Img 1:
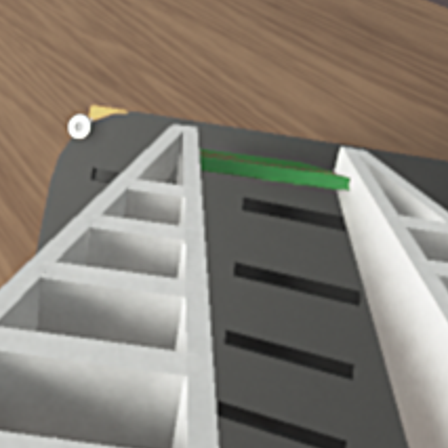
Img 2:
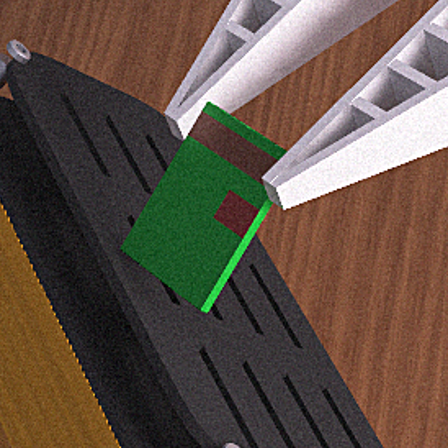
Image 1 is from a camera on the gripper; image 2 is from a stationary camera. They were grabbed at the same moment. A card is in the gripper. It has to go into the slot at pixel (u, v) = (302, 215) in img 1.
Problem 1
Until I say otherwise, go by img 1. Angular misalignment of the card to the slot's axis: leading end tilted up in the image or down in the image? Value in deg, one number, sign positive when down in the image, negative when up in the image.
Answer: -5
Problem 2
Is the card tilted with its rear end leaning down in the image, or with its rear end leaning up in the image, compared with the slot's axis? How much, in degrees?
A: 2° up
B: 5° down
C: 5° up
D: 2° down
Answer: B
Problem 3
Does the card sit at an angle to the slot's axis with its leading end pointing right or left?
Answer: left
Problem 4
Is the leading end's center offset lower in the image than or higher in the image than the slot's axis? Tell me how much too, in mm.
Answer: higher, 10.9 mm
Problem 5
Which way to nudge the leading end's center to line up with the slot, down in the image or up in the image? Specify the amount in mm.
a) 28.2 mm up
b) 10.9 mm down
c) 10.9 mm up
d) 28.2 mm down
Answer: b
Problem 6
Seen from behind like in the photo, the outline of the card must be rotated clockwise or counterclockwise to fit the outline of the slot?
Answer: clockwise
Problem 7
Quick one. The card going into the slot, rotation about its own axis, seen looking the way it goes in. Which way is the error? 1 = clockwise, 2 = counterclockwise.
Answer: 2
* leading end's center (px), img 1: (241, 159)
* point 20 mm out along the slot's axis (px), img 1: (291, 223)
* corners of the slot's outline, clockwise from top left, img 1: (243, 196), (368, 221), (366, 235), (241, 210)
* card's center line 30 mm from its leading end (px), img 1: (270, 172)
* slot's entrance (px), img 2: (151, 257)
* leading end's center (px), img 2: (162, 280)
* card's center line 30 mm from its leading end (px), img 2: (247, 138)
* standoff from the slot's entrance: 4.1 mm
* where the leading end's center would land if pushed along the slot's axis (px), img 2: (147, 295)
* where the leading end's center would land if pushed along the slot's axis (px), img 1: (245, 160)
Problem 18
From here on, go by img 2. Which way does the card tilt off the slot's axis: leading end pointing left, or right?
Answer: right
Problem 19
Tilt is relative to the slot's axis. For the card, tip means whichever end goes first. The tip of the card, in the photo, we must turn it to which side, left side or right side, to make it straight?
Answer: left
